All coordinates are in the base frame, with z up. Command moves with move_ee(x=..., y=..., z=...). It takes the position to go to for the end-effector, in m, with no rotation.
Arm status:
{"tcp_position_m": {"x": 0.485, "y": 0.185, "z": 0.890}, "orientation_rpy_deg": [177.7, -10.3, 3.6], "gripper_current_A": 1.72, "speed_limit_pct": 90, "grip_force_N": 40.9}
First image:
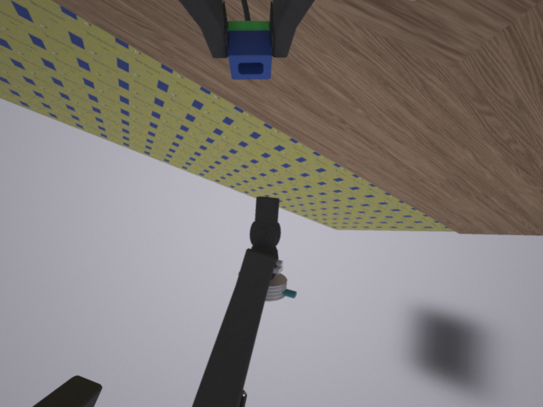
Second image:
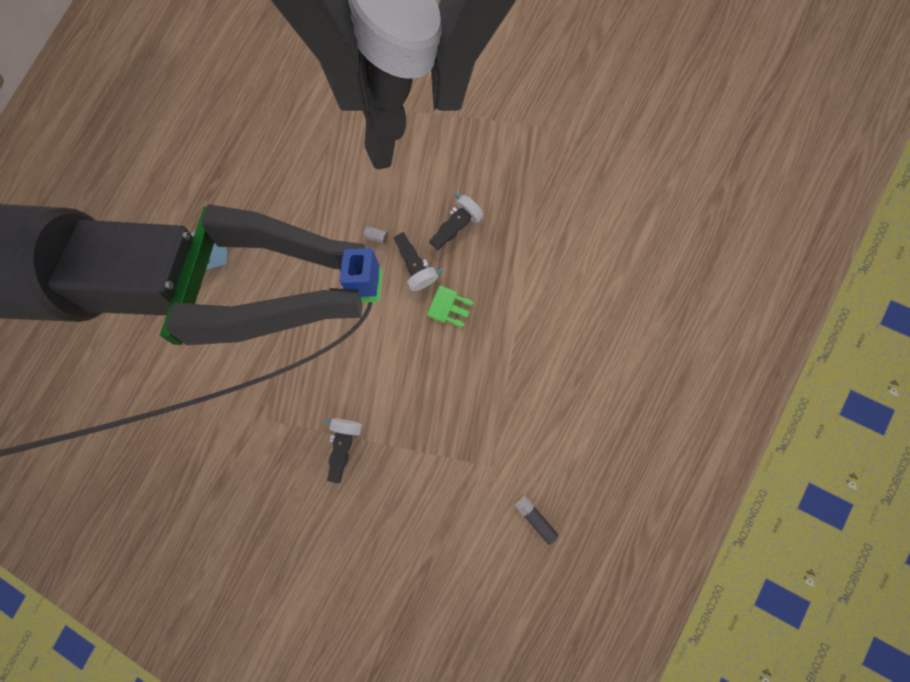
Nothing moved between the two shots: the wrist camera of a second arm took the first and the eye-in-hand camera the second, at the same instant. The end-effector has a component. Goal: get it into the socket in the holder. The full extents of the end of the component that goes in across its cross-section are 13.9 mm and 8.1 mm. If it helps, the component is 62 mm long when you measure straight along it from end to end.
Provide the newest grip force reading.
40.9 N
